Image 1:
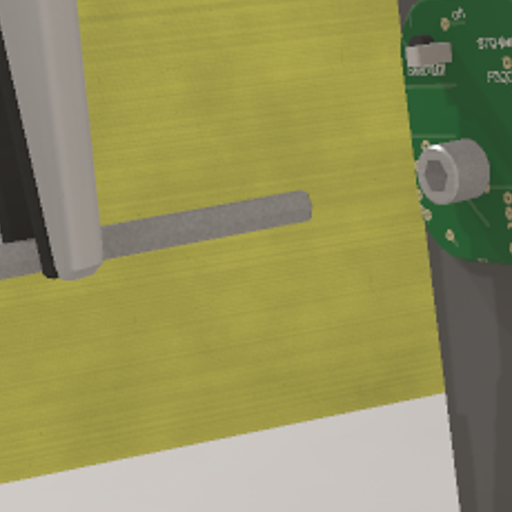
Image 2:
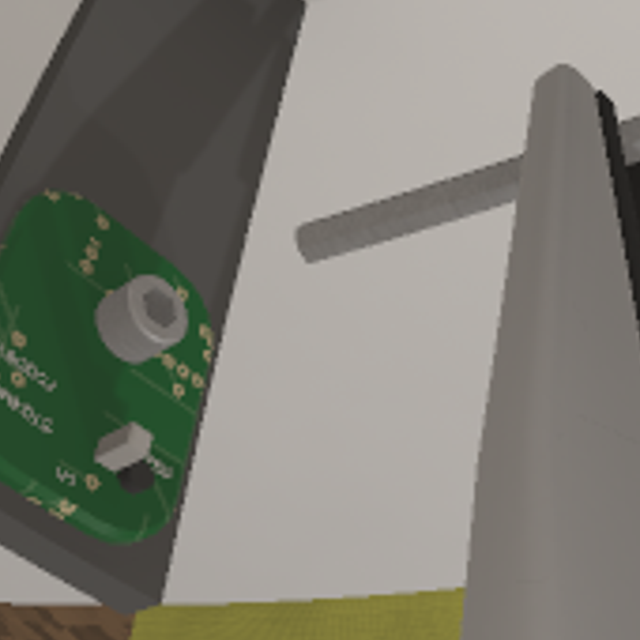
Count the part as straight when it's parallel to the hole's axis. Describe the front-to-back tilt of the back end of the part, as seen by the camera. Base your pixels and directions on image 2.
Leaning away from the camera
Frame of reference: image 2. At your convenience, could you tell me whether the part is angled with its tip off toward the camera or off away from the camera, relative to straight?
Toward
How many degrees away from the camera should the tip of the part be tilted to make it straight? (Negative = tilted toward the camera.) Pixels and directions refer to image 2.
9°
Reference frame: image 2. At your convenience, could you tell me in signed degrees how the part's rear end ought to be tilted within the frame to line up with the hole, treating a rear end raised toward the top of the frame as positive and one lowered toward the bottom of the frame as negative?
+14°
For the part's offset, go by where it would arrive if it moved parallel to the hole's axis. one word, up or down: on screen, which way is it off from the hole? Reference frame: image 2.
down
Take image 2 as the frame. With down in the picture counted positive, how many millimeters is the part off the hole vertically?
2.3 mm
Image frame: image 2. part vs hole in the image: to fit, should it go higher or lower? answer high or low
high
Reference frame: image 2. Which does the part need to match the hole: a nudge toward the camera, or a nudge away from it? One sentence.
It needs a nudge toward the camera.
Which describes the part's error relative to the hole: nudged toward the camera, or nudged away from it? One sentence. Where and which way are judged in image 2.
It's nudged away from the camera.
